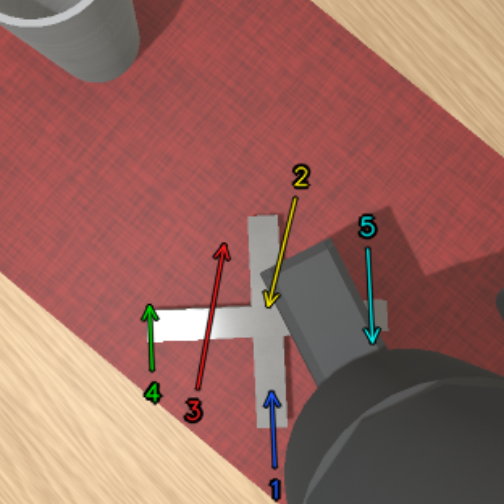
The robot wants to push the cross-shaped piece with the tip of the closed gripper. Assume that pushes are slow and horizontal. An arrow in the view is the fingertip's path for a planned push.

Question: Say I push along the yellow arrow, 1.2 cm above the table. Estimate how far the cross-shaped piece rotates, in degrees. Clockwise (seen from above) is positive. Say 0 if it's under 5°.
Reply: -10
